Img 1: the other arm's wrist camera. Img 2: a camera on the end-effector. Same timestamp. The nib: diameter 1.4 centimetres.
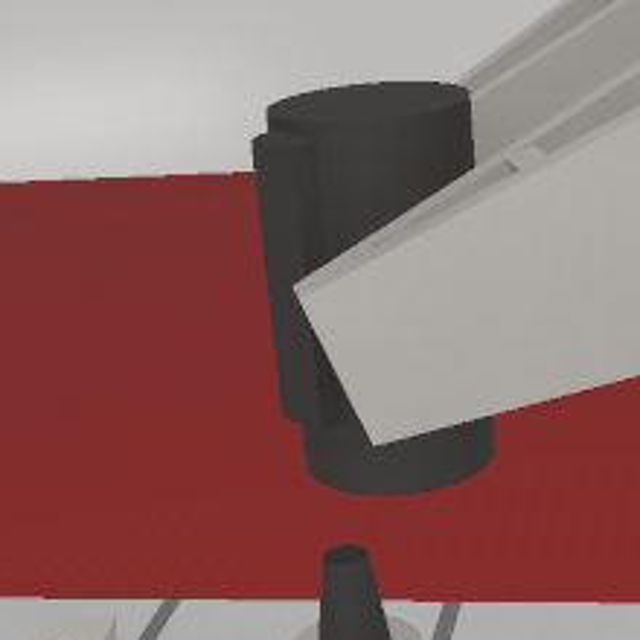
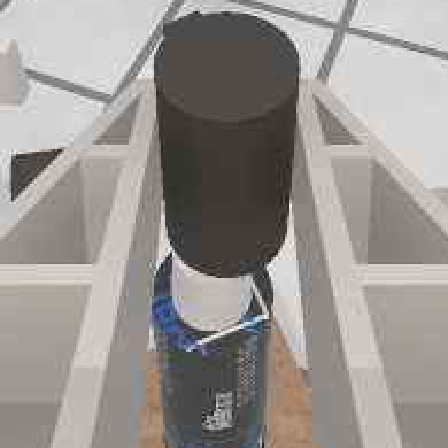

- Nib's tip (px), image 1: (345, 554)
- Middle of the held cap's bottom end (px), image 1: (400, 457)
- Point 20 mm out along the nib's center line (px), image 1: (324, 349)
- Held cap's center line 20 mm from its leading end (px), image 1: (381, 249)
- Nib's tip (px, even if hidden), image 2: (210, 212)
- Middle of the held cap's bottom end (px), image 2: (226, 221)
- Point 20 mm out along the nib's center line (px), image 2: (208, 131)
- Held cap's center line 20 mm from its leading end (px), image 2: (226, 133)
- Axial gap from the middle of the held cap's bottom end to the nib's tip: 8 mm
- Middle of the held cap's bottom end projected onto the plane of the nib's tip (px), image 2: (226, 250)
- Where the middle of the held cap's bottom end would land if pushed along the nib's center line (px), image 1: (407, 531)

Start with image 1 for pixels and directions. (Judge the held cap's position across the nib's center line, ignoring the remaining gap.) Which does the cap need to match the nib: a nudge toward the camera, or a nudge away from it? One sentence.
It needs a nudge toward the camera.

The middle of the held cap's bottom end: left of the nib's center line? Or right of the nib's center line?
Right

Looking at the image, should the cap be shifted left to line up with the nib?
Yes
